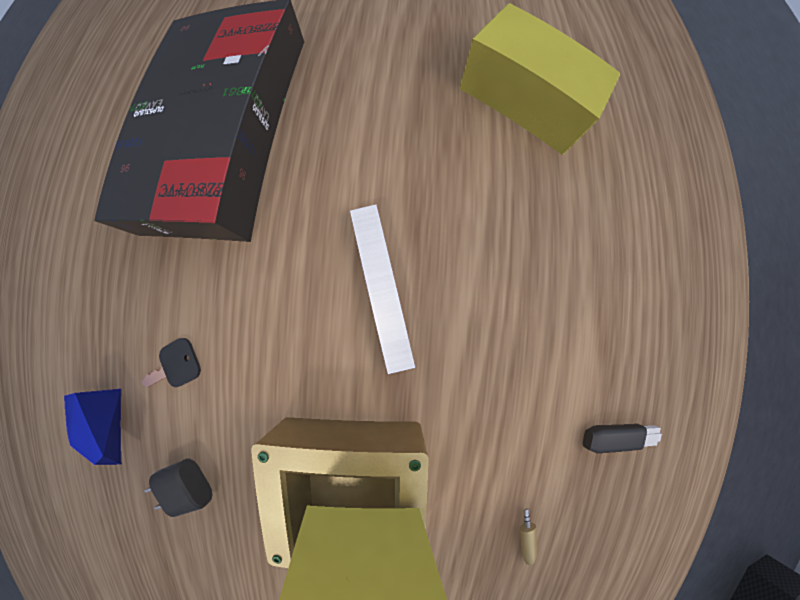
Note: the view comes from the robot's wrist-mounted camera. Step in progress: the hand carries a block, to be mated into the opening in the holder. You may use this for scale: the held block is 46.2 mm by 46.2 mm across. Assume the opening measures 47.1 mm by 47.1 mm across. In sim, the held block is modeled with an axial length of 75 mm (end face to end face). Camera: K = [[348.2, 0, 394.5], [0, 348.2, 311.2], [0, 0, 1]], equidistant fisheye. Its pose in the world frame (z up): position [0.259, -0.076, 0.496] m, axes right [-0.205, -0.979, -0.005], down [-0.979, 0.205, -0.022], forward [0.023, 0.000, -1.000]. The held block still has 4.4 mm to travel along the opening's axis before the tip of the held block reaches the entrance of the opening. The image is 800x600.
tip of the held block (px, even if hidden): (363, 549)
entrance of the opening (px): (340, 524)
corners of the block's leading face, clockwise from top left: (309, 506), (416, 508), (411, 583), (315, 581)
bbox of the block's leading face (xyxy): [309, 506, 416, 583]
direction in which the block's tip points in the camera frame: [-0.08, 0.02, 1.00]
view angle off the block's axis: 38°
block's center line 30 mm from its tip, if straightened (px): (356, 594)
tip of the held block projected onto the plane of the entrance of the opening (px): (363, 544)
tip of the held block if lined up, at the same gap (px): (339, 529)
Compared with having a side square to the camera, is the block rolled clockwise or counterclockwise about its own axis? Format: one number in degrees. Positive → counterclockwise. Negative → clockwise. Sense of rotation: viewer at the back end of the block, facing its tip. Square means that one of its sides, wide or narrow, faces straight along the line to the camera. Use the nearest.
0
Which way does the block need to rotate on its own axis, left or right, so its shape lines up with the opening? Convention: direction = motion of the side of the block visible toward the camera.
left
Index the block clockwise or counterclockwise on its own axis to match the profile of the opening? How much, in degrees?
counterclockwise, 2°
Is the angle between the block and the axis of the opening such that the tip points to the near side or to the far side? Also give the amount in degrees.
far side, 1°
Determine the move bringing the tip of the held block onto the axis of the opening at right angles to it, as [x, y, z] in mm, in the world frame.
[12.4, 7.5, 0.0]
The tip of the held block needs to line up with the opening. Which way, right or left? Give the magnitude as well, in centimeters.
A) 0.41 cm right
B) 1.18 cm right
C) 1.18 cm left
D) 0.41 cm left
C
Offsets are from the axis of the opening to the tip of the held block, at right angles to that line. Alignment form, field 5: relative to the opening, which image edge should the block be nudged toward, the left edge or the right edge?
Left edge
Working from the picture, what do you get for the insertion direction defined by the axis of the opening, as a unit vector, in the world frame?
[0.00, 0.00, -1.00]
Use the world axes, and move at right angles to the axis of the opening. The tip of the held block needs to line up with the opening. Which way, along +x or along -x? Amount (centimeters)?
+x, 1.24 cm
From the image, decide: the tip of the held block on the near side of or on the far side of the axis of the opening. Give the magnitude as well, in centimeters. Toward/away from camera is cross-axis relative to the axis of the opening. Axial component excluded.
far side, 0.84 cm
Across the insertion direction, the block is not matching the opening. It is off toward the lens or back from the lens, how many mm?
Back from the lens, 8.4 mm.
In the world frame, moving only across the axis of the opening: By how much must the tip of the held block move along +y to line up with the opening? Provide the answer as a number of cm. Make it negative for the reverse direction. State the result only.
+0.75
